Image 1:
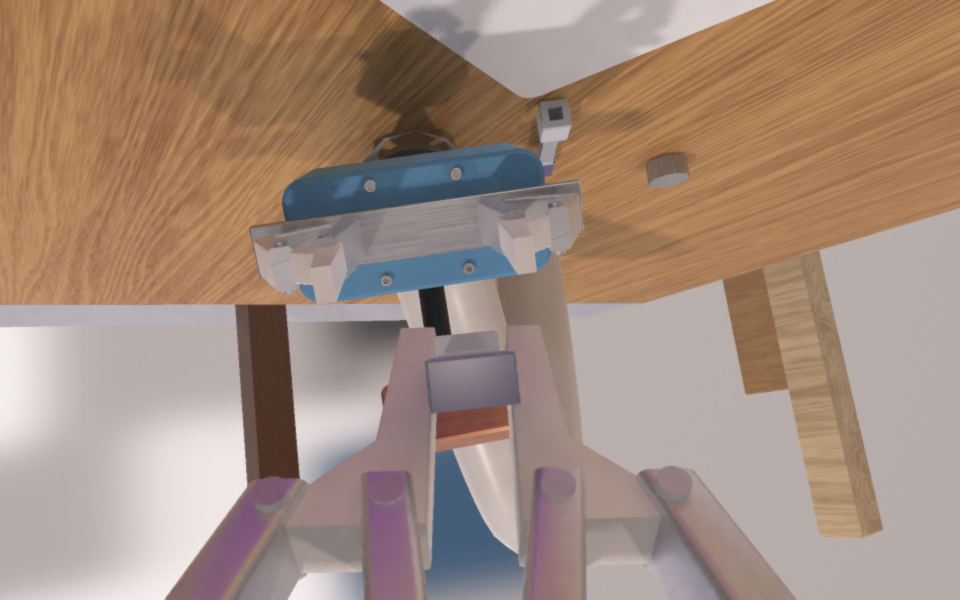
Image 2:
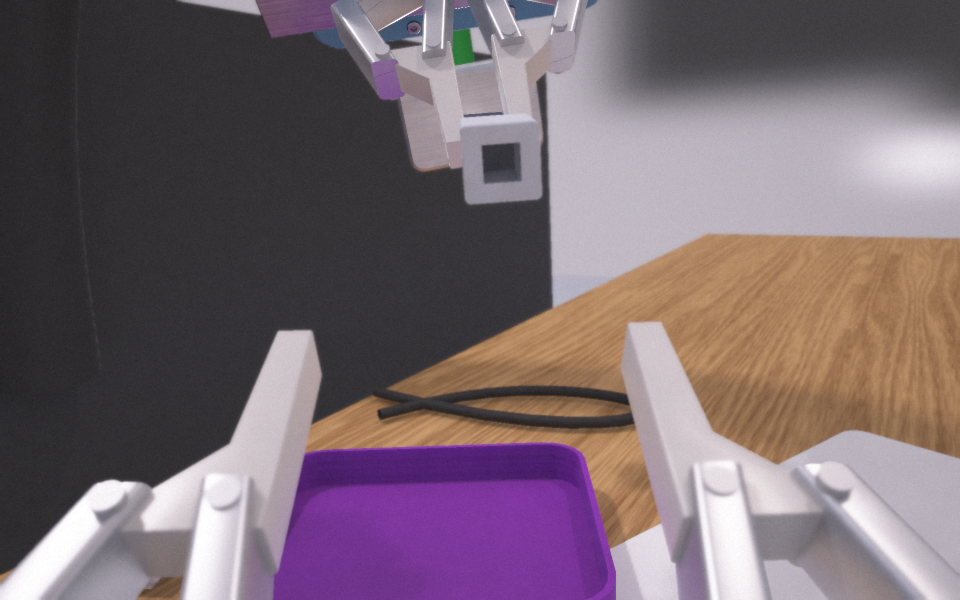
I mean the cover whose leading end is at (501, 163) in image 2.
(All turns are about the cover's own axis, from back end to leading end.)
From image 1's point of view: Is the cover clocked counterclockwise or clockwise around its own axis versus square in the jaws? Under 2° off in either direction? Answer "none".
counterclockwise
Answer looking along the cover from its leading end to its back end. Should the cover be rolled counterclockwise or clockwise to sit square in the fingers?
counterclockwise
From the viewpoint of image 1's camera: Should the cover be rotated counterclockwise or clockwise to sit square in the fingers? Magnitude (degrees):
clockwise, 5°
